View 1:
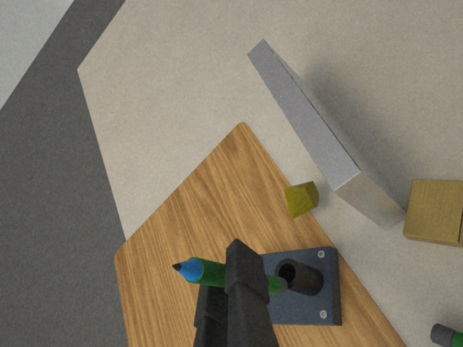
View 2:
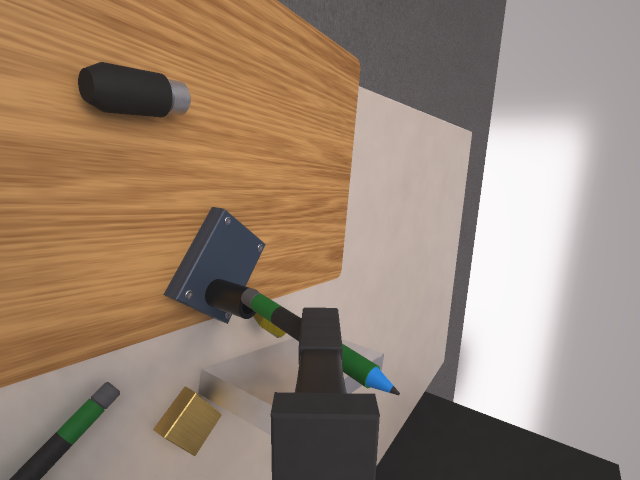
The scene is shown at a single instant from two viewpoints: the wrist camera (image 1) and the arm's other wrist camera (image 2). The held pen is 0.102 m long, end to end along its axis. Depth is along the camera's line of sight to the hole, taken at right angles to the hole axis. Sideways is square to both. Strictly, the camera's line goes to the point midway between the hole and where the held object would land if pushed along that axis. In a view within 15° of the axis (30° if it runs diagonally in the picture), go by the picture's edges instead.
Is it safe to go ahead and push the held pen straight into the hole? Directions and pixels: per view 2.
No. Tilt the held pen's back end 10° toward the top of the picture and 7° away from the viewer, pivoting on its leading end. Move the held pen 0.0041 m toward the bottom of the picture and 0.0072 m away from the viewer. Then slide it straight in.
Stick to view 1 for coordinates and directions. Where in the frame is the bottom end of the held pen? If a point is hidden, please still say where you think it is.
[280, 286]
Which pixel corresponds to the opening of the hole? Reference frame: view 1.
[287, 273]
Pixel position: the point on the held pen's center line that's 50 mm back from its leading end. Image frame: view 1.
[240, 278]
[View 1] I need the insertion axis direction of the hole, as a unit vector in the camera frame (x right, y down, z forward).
[0.64, 0.37, 0.67]
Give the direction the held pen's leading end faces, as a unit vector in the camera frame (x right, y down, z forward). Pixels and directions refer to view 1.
[0.49, 0.32, 0.81]
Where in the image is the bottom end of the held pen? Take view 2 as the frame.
[247, 295]
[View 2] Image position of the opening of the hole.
[250, 304]
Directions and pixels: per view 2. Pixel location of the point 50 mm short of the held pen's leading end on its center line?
[306, 334]
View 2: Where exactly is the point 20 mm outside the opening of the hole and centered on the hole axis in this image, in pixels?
[276, 312]
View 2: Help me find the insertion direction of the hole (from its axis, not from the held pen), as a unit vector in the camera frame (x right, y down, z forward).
[-0.83, -0.15, 0.54]
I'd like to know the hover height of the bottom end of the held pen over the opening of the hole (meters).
0.0024 m
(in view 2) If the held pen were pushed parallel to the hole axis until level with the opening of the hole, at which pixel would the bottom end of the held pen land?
[244, 294]
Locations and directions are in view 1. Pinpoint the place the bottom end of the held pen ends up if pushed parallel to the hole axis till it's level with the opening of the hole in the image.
[282, 286]
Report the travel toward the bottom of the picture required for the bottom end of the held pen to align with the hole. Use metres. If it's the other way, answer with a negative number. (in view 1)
-0.0083
